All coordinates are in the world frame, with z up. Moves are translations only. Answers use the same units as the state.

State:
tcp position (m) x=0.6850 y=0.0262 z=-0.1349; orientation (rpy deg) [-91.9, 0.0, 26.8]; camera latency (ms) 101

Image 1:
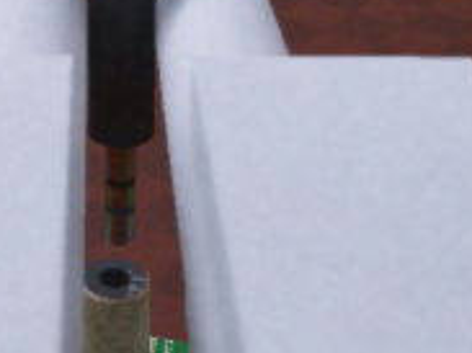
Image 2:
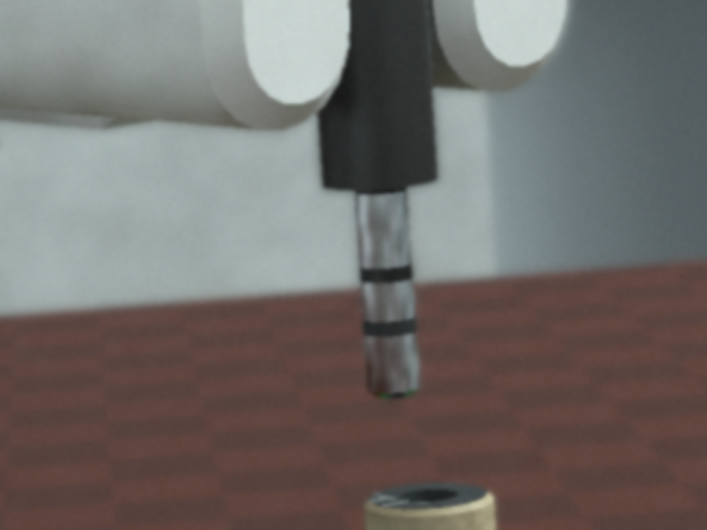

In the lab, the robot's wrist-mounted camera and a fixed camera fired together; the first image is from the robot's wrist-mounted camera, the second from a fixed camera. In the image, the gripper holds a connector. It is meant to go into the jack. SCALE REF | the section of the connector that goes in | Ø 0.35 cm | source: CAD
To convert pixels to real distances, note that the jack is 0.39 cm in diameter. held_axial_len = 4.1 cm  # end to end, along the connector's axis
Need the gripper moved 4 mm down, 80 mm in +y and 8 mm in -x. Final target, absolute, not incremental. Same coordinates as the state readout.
x=0.6770 y=0.1062 z=-0.1389
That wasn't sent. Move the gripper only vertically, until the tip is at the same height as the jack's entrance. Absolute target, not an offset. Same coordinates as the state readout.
x=0.6850 y=0.0262 z=-0.1415
